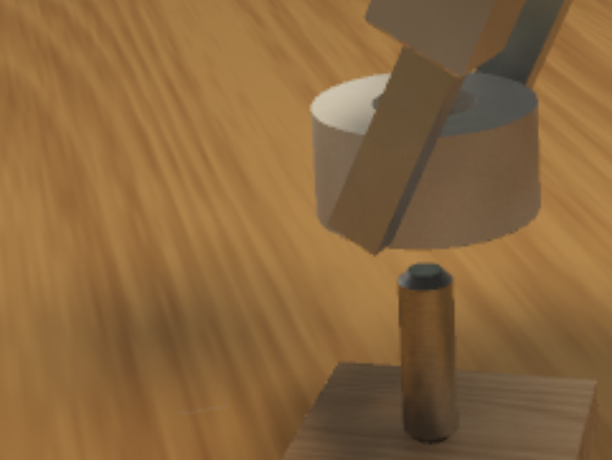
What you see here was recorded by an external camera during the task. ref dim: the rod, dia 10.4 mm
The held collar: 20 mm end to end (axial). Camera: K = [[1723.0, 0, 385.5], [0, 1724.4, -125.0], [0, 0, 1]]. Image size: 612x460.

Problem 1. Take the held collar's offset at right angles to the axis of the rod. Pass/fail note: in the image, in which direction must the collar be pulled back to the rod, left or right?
Left
